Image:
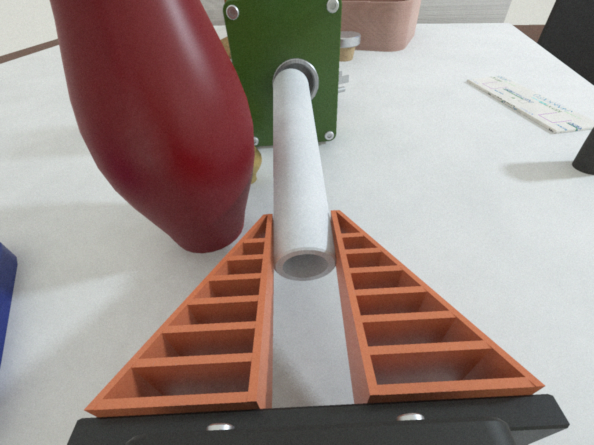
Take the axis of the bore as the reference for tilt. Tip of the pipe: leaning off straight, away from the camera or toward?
Toward
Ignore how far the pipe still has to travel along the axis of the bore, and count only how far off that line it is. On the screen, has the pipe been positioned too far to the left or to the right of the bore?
It has been positioned too far to the left.
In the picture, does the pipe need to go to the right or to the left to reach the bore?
It needs to go to the right.
